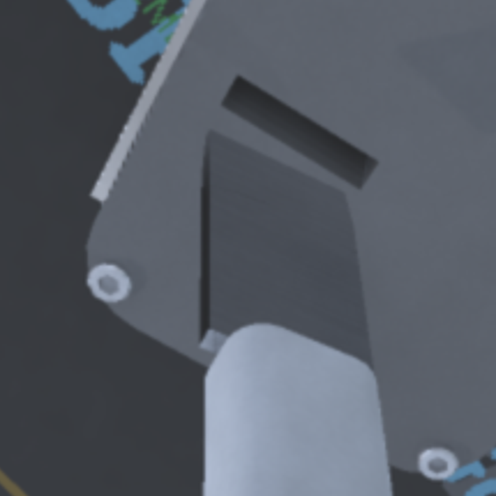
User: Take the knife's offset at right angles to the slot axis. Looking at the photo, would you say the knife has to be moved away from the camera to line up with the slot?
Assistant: Yes
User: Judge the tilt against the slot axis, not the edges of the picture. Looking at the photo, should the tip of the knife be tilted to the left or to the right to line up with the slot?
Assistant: To the right.
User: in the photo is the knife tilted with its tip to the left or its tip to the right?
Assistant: left
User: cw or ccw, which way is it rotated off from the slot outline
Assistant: ccw
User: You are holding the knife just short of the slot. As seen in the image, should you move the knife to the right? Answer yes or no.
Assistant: Yes
